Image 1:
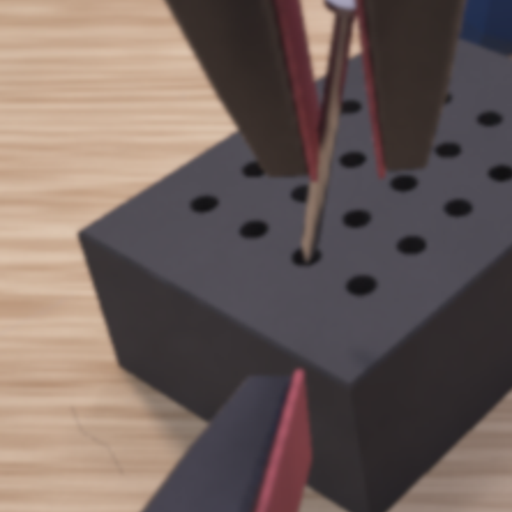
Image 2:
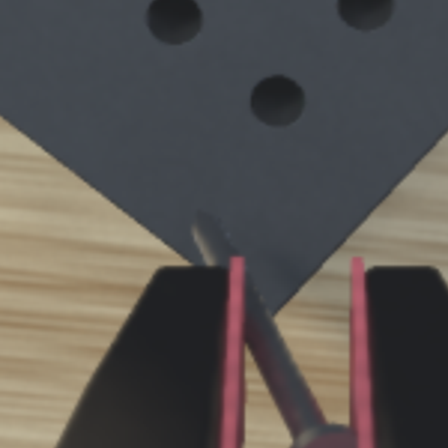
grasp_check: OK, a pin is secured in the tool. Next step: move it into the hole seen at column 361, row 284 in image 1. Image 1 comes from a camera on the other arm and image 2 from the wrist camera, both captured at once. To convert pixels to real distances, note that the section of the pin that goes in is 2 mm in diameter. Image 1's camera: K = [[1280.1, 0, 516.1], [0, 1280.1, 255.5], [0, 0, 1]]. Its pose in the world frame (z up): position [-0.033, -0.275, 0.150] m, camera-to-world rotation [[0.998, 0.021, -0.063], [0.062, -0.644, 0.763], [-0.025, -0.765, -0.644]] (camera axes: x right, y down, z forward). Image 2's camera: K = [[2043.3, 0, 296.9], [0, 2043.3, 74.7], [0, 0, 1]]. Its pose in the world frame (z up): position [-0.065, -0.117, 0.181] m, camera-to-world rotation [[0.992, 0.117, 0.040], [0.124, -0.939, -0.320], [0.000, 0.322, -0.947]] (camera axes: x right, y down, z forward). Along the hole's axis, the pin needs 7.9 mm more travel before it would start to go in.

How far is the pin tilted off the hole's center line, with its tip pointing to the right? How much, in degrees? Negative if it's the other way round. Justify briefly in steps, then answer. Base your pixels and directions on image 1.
Tip at (307,262)
30 mm back along its center line: (342,30)
If it were straight, that would be at (266,25)
The difference has a component of 74.0 px to the right
At about 10.46 px/mm, that's 74.0 / 10.46 = 7.1 mm
Its rear end leans asin(7.1 / 30) = 14° that way, so its tip points to the left
=> -14

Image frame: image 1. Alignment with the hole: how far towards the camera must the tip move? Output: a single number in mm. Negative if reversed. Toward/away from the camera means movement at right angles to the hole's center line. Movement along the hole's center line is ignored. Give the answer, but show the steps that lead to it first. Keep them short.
Image 1: tip at (307,262), hole at (361,284)
Image 2: tip at (198,211), hole at (277,102)
Let g be the gap along the axis, d the offset away from image 1's camera, and s the offset to the right in image 1
s ≈ -5.7 mm
In image 1 it looks 3.3 mm out along the axis: 0.76 g + 0.65 d + 0.02 s = 3.3
In image 2 it looks 7.2 mm out along the axis: 0.33 g - 0.93 d - 0.16 s = 7.2
Solving: g = 7.9 mm, d = -4.0 mm
=> -4.0
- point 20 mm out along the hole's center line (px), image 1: (342,146)
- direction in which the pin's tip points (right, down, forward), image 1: [-0.22, 0.75, 0.63]
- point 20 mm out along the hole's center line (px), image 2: (274,216)
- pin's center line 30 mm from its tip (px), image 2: (312,435)
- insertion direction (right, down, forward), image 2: [0.00, -0.32, 0.95]
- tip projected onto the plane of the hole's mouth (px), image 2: (203,167)
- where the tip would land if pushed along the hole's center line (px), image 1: (316,314)
